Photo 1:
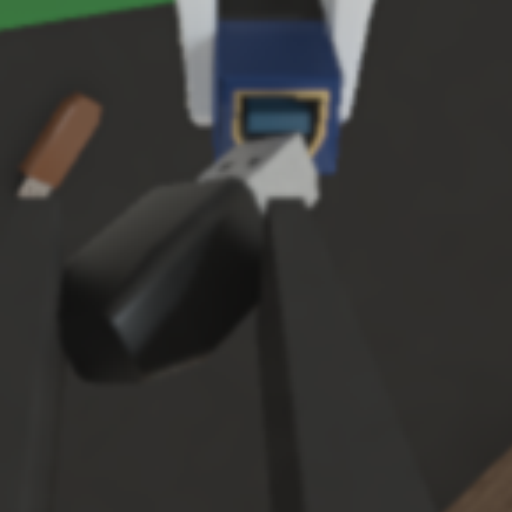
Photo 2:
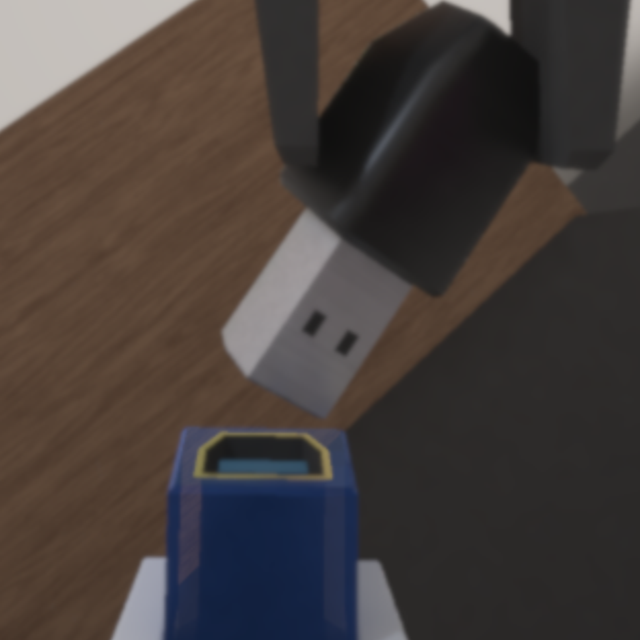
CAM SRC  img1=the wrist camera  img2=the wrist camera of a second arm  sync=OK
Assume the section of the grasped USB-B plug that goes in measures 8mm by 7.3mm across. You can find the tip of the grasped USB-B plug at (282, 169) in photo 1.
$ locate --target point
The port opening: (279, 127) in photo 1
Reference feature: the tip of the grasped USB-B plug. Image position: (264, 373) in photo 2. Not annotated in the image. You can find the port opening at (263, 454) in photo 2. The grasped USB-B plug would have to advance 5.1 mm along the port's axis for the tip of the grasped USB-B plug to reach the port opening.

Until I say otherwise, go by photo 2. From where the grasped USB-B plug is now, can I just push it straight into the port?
No. Tilt the grasped USB-B plug's tail end 35° left, pivoting on its tip. Roll it 30° clockwise, as seen from its tail end. Move the grasped USB-B plug 1.8 mm toward the camera. Then push it straight in.
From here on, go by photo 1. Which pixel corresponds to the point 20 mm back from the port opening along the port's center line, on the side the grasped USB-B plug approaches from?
(299, 245)
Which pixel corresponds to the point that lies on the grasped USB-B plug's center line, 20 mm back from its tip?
(171, 276)
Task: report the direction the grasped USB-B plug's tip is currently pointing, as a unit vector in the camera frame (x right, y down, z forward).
[0.57, -0.49, 0.66]
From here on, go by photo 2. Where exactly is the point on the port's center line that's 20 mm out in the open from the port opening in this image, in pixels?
(268, 173)
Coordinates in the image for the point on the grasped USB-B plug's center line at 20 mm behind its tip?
(413, 152)
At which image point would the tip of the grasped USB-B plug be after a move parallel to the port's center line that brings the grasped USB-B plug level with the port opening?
(263, 445)
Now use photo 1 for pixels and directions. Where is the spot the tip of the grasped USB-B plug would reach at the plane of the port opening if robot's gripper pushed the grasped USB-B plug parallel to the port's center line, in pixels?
(278, 142)
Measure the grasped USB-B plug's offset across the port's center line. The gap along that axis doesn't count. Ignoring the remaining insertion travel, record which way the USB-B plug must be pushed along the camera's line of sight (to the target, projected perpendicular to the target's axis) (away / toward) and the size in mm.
Toward, 1.8 mm
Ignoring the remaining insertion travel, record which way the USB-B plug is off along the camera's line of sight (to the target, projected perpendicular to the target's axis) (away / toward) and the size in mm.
Away, 1.8 mm
